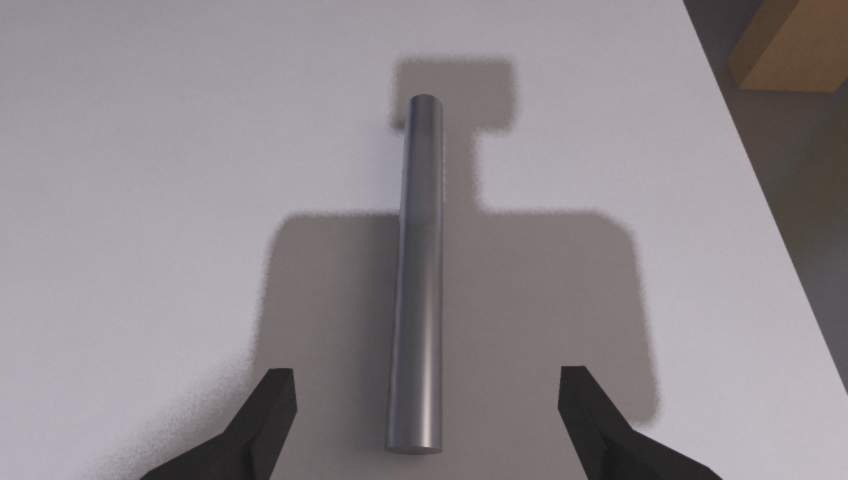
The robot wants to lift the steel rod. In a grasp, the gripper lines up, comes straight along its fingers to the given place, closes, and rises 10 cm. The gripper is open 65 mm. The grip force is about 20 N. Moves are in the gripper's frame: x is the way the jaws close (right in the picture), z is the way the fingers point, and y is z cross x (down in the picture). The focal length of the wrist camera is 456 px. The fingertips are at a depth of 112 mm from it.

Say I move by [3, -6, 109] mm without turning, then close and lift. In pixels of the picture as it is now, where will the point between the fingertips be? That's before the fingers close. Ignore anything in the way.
[432, 237]

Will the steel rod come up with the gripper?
Yes

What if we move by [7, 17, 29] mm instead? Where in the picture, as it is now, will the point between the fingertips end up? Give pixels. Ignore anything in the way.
[447, 378]
